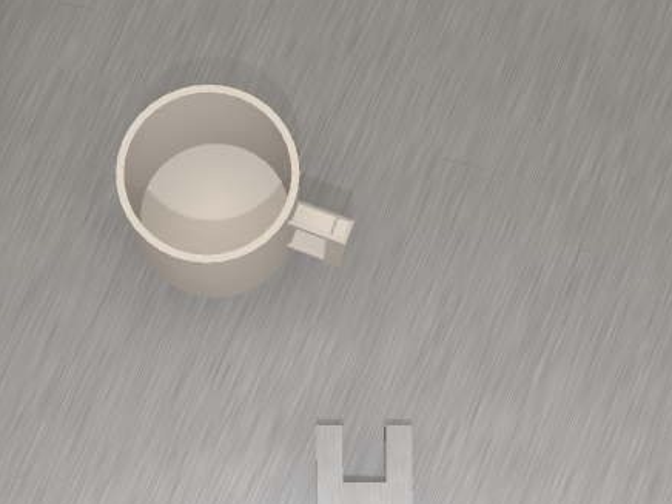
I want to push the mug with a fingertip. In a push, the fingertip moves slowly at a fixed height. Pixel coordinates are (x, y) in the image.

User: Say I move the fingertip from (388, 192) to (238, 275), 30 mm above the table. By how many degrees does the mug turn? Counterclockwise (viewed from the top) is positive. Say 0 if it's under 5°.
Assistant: -46

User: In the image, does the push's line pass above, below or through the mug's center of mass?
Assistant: Below it

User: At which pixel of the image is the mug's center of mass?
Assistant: (224, 204)

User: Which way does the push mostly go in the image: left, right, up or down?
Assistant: left
